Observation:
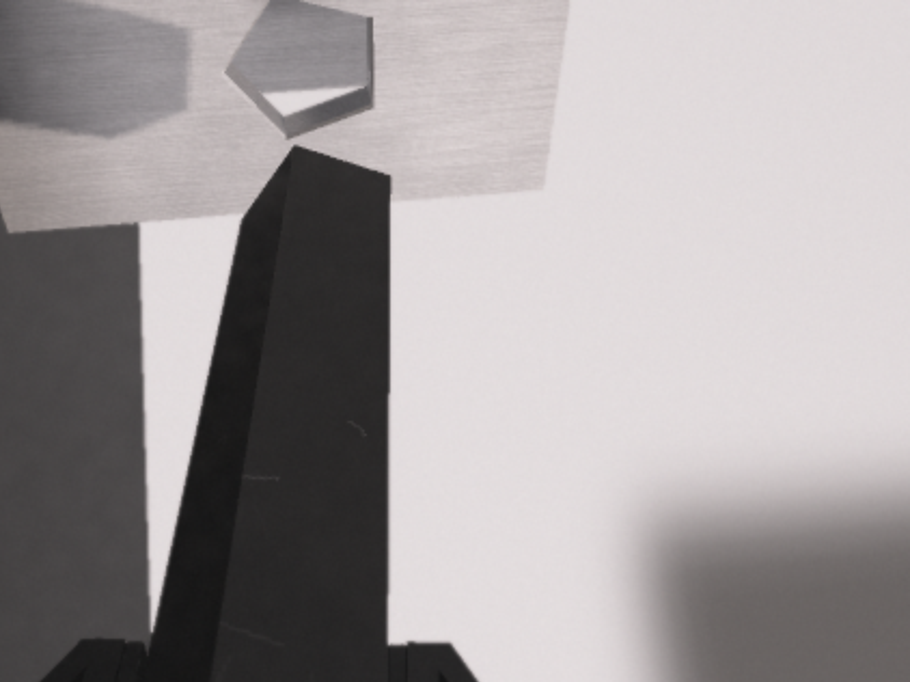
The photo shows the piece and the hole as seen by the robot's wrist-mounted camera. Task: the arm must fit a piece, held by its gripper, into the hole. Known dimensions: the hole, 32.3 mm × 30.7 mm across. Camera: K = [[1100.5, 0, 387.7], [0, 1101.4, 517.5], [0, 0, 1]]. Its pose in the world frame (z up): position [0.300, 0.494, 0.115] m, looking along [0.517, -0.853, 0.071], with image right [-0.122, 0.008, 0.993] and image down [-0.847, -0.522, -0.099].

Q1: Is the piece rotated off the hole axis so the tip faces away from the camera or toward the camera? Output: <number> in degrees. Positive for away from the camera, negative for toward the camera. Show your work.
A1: Tip at x=323, y=217
50 mm back along its center line: x=308, y=374
If it were straight, that would be at x=351, y=422
The difference has a component of 46.2 px toward the camera
At about 4.31 px/mm, that's 46.2 / 4.31 = 10.7 mm
Its back end leans asin(10.7 / 50) = 12° that way, so its tip points away from the camera
So: 12
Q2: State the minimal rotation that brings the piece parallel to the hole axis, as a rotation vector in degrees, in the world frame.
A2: [1, 7, 12]
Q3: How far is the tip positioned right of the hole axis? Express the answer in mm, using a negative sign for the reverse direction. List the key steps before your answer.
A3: Tip at x=323, y=217, hole at x=305, y=69
Gap along the axis ≈ 46.7 mm
Pushed straight in, it lands at x=304, y=72
Its miss has a component of 1.7 px left
Scale that way ≈ 4.77 px/mm
Offset = 1.7 / 4.77 = 0.4 mm
So: -0.4
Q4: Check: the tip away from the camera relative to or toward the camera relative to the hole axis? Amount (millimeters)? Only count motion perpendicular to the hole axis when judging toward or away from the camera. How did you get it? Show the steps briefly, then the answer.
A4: Tip at x=323, y=217, hole at x=305, y=69
Gap along the axis ≈ 46.7 mm
Pushed straight in, it lands at x=304, y=72
Its miss has a component of 3.2 px away from the camera
Scale that way ≈ 4.36 px/mm
Offset = 3.2 / 4.36 = 0.7 mm
So: away, 0.7 mm
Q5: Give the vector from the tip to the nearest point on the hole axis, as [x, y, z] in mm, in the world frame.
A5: [0.1, 0.8, 0.3]
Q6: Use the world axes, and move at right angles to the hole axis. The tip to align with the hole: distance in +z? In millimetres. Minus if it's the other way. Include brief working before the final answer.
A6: Move right ≈ 0.3 mm, along [0.00, 0.06, 1.00]
Move away from the camera ≈ -0.7 mm, along [-0.07, -1.00, 0.06]
z: 0.3 × 1.0 + -0.7 × 0.06 = 0.3 mm
So: 0.3
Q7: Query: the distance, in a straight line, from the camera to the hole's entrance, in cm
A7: 24.9 cm
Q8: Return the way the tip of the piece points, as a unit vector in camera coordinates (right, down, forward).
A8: [0.00, -0.68, 0.74]
